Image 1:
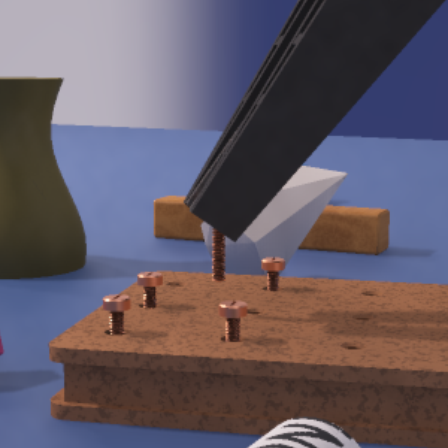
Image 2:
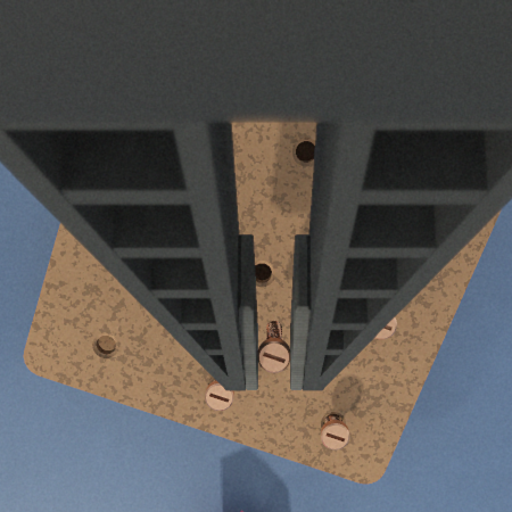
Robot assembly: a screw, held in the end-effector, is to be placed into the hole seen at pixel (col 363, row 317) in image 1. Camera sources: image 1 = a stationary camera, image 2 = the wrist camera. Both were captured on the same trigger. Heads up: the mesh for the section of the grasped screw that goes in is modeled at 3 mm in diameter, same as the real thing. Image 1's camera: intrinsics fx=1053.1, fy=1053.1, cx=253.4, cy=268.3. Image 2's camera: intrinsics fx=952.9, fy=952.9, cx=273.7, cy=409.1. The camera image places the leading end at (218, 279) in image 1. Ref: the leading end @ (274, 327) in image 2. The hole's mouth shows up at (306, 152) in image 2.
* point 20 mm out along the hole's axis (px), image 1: (366, 227)
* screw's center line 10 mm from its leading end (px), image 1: (218, 234)
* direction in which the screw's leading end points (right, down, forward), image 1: [-0.01, 0.98, 0.20]
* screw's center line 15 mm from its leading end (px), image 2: (274, 350)
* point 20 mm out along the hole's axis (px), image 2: (310, 164)
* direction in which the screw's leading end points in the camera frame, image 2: [0.00, -0.35, 0.94]
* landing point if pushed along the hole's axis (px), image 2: (274, 316)
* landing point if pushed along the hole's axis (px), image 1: (218, 314)
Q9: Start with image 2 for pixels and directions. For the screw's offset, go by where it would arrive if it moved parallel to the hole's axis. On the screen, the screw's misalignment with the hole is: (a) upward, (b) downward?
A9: (b) downward
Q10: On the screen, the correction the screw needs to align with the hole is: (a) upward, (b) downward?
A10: (a) upward
